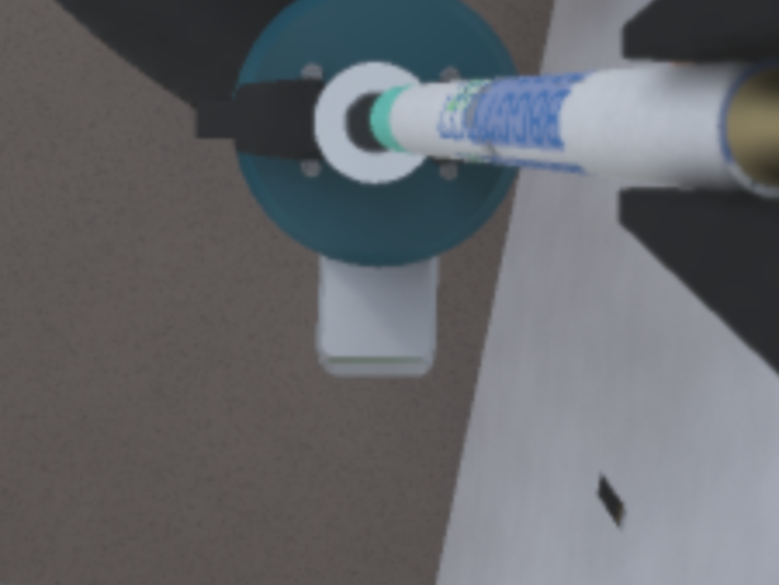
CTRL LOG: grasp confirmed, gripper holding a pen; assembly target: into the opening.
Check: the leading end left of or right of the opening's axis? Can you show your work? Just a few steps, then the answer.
Leading end at [402, 119], opening at [375, 122]
Gap along the axis ≈ 26.7 mm
Pushed straight in, it lands at [401, 119]
Its miss has a component of 25.6 px right
Scale that way ≈ 5.88 px/mm
Offset = 25.6 / 5.88 = 4.4 mm
Answer: right
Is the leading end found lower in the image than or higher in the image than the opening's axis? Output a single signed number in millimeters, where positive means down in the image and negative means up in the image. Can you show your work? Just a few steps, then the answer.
Leading end at [402, 119], opening at [375, 122]
Gap along the axis ≈ 26.7 mm
Pushed straight in, it lands at [401, 119]
Its miss has a component of 3.0 px up in the image
Scale that way ≈ 5.83 px/mm
Offset = 3.0 / 5.83 = 0.5 mm
Answer: -0.5
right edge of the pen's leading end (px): [428, 119]
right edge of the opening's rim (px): [407, 122]
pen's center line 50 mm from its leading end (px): [508, 121]
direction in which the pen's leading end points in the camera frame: [-0.36, -0.04, 0.93]
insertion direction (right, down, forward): [-0.13, -0.03, 0.99]
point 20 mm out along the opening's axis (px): [373, 122]
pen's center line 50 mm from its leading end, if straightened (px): [405, 117]
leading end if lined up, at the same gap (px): [373, 122]
